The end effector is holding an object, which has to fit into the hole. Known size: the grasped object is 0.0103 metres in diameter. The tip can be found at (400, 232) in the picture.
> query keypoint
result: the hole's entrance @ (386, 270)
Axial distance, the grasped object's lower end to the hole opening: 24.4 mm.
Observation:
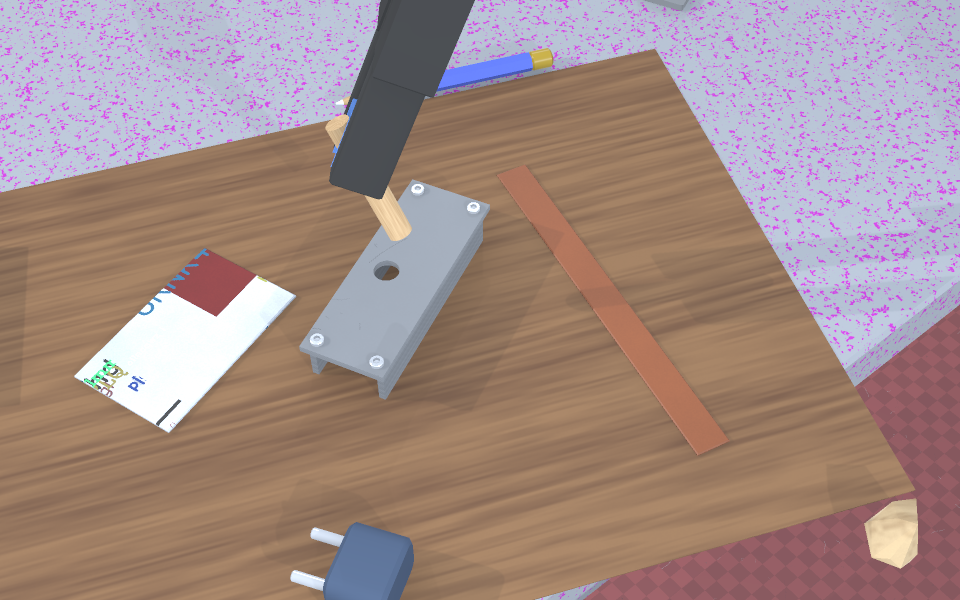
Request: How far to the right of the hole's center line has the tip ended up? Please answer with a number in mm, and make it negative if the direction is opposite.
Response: 7.5
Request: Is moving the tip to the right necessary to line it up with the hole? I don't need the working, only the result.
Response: no
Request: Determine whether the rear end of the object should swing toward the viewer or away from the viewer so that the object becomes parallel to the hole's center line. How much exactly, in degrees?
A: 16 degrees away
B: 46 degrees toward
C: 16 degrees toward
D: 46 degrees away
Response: C
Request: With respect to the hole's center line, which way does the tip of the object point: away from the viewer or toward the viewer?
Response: toward
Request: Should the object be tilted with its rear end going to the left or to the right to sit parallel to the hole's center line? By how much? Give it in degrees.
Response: right, 21 degrees
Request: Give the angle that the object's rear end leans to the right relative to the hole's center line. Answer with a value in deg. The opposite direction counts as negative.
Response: -21
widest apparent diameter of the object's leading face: 25 px
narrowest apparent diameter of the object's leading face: 12 px
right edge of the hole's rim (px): (399, 269)
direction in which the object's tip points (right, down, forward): [0.41, 0.72, 0.56]
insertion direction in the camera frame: [0.02, 0.63, 0.78]
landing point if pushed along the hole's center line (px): (403, 270)
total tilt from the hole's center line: 26 degrees
